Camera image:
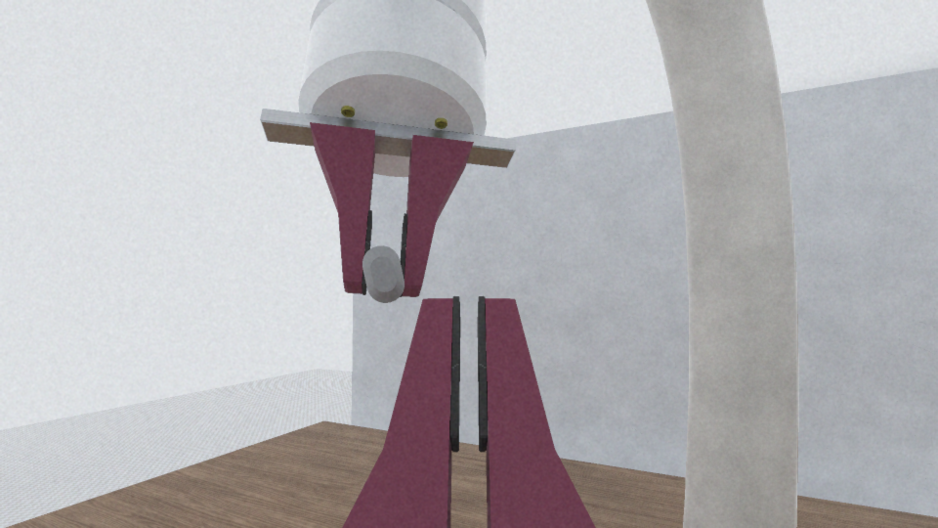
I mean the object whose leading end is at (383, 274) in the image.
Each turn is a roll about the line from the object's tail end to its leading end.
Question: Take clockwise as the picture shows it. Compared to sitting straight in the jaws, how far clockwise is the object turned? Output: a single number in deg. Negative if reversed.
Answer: -16
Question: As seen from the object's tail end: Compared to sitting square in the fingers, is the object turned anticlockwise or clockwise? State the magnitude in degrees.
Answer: 16° clockwise
